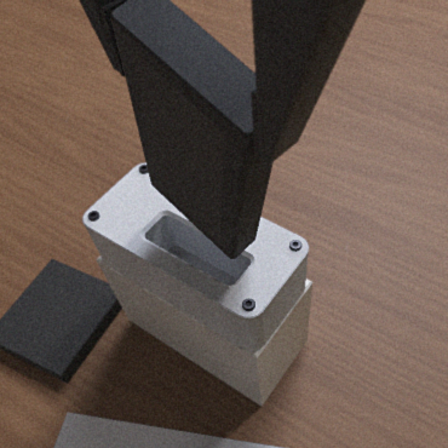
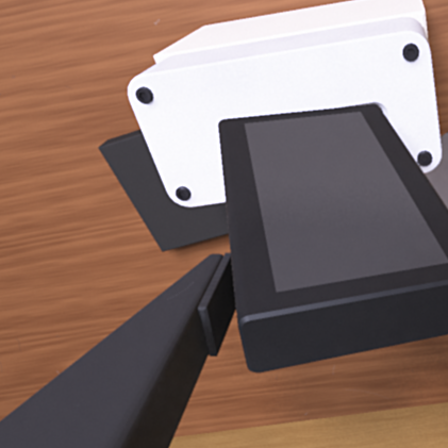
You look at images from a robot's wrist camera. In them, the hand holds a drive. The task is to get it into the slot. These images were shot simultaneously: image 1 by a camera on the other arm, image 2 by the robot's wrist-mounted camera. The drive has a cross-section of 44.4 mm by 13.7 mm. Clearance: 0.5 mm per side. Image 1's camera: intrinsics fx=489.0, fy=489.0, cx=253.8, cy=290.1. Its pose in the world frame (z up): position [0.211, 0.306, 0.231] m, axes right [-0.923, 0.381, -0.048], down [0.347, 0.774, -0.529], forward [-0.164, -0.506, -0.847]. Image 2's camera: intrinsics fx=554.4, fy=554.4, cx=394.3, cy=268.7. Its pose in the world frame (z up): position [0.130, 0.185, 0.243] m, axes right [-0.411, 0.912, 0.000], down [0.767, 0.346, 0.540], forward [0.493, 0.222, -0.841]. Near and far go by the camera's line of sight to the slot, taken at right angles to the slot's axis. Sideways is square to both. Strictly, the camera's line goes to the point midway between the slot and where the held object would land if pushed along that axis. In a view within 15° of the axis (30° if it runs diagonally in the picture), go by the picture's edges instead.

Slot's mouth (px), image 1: (195, 246)
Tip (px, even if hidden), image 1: (203, 210)
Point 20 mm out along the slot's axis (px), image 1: (187, 212)
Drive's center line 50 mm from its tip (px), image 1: (200, 131)
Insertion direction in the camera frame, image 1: [0.05, 0.53, 0.85]
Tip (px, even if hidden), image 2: (303, 133)
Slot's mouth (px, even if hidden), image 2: (313, 140)
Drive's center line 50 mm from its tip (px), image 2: (340, 233)
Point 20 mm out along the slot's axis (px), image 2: (304, 165)
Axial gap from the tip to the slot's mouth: 14.8 mm
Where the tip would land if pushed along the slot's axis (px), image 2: (309, 117)
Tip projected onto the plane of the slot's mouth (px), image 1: (208, 235)
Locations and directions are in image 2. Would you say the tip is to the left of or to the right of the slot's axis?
Left
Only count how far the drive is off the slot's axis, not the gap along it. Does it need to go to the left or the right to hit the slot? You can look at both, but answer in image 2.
right
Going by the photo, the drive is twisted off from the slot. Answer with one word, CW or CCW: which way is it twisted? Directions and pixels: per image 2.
CW
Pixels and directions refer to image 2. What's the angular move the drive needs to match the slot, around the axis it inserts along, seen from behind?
8.8 degrees counterclockwise
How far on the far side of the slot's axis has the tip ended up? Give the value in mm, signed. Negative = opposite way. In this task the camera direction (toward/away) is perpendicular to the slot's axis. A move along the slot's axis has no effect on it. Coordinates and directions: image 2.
-6.3
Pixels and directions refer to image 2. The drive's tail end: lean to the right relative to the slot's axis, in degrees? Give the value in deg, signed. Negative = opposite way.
17.4
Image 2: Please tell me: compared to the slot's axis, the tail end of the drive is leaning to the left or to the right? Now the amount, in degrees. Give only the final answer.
Right, 17.4°
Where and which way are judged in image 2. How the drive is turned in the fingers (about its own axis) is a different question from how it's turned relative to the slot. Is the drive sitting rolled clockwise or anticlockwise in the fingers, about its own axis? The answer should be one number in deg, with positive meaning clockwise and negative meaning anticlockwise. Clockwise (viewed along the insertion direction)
0.9
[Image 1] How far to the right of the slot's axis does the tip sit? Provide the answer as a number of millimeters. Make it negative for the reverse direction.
5.7
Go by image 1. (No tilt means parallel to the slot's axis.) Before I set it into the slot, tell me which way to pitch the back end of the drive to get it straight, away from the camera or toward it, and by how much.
Away from the camera by 17.0°
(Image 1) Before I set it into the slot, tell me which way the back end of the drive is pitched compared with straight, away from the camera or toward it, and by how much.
Toward the camera by 17.0°
